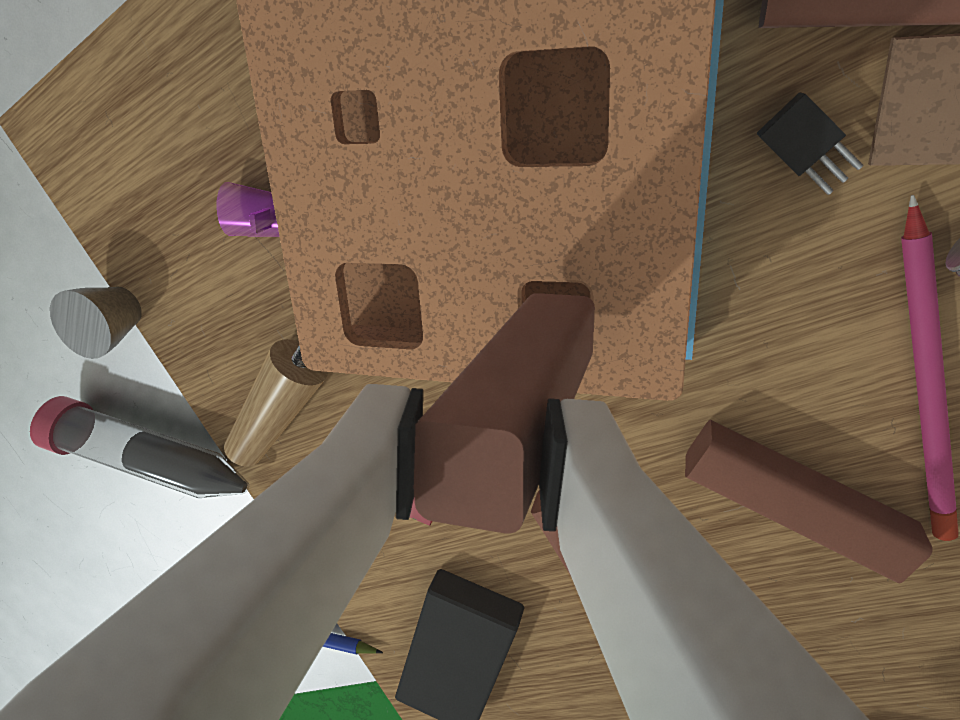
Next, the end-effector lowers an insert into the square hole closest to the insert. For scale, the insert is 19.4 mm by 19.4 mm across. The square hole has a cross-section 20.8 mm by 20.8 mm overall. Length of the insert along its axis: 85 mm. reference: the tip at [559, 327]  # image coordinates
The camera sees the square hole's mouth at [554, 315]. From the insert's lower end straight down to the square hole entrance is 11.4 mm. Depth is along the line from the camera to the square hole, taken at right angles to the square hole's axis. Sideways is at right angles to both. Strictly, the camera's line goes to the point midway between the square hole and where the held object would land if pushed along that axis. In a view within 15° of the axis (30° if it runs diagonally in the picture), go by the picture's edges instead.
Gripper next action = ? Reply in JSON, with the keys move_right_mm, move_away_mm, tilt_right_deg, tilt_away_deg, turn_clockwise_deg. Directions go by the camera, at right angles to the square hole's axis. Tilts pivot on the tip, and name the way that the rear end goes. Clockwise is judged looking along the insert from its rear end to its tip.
{"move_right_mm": -2.8, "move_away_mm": 2.2, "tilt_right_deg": 2, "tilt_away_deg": 4, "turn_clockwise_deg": -1}
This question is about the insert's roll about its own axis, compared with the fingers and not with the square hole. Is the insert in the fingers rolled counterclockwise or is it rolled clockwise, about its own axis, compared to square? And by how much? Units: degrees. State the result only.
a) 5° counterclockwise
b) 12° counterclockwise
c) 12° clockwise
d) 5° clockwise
a
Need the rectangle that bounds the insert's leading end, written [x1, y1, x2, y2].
[525, 292, 595, 362]
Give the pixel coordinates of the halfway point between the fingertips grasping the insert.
[482, 435]
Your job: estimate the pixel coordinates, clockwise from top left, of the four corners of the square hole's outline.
[520, 281], [590, 284], [589, 349], [522, 345]
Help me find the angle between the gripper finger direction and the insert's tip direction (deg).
15°
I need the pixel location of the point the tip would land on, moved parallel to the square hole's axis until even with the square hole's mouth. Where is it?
[566, 313]
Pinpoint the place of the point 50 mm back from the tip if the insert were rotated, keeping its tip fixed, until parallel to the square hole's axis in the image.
[517, 411]
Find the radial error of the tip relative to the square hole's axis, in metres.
0.0036 m
